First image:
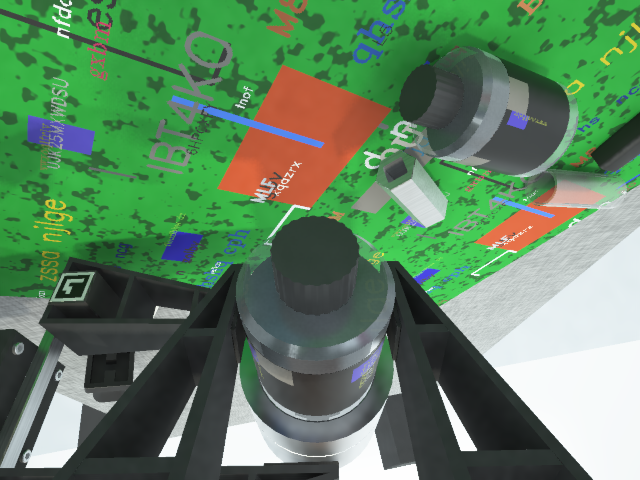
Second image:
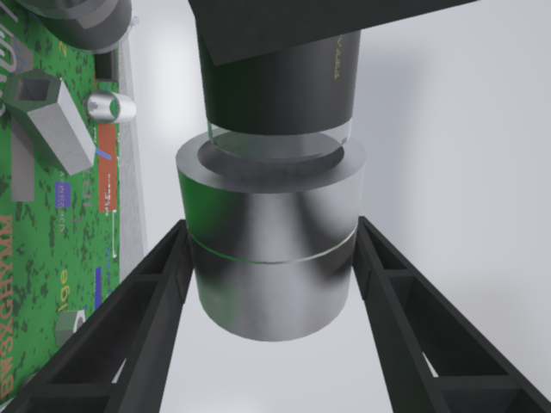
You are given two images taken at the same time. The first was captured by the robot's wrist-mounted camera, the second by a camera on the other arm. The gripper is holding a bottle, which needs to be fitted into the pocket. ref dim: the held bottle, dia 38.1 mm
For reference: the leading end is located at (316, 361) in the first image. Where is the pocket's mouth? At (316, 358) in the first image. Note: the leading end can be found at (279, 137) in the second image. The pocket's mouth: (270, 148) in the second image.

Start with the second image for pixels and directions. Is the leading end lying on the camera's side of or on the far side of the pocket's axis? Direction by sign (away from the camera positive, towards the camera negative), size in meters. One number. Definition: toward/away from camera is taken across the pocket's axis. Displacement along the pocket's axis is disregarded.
0.000
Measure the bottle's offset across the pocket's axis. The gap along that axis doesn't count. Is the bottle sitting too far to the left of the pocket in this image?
No
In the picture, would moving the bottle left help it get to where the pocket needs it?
Yes
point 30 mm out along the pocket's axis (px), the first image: (315, 315)
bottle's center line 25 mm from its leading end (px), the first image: (316, 326)
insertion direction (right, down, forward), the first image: [0.01, 0.63, 0.77]
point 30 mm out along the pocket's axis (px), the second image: (268, 28)
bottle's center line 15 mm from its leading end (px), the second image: (278, 80)
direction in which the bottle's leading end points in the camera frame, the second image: [0.02, 0.86, 0.51]
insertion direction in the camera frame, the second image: [0.02, 0.86, 0.51]
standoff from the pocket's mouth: 0.003 m
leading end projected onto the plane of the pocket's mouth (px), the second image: (279, 148)
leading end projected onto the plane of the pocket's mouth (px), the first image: (316, 365)
